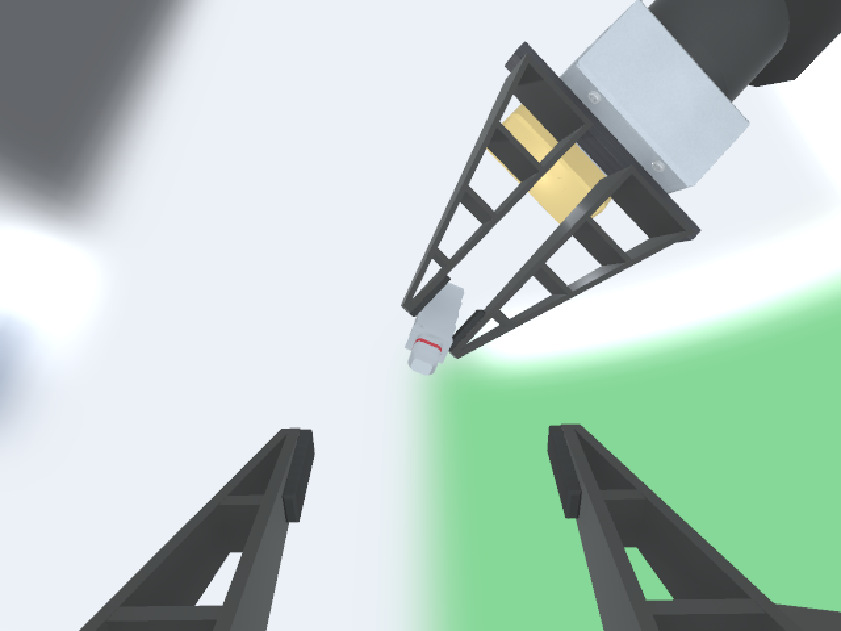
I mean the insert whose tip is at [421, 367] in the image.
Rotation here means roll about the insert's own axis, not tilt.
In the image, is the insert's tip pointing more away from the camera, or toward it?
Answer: Toward

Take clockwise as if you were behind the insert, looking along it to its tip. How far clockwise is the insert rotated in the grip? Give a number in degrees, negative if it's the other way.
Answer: +21
